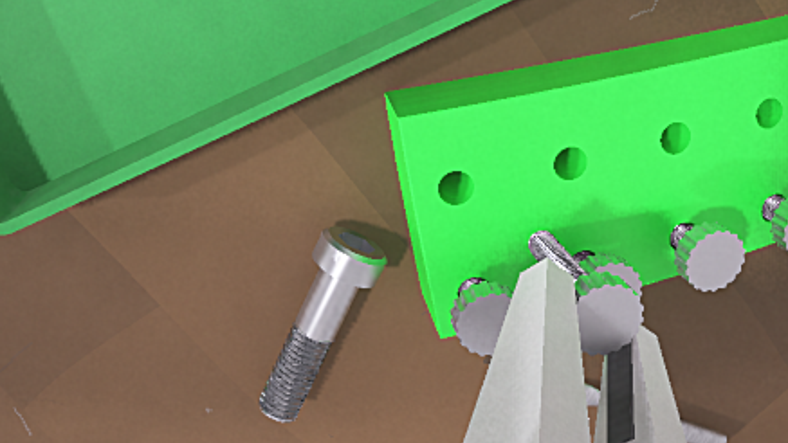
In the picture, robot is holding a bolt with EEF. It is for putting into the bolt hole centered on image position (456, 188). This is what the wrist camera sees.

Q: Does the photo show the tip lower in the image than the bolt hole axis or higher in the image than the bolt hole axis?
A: Lower

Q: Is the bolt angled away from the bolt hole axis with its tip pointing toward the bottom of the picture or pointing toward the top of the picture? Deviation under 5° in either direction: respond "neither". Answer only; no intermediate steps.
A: neither

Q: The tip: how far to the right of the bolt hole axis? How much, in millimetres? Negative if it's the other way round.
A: +17.4

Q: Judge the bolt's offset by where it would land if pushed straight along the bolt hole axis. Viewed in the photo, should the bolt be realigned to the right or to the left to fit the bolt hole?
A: Left

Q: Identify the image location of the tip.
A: (541, 242)

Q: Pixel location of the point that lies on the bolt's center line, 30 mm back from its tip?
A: (592, 305)

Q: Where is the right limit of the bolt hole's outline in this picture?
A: (474, 186)

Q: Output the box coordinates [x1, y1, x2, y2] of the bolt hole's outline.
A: [437, 170, 474, 205]

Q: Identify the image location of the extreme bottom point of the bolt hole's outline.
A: (456, 205)

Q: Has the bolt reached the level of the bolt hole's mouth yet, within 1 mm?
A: Yes

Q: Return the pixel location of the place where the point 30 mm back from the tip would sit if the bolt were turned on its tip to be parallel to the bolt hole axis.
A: (592, 305)

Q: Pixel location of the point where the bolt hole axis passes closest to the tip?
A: (456, 188)

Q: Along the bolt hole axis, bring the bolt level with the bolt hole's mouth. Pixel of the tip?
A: (540, 242)

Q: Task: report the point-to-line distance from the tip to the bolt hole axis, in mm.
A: 22.5 mm
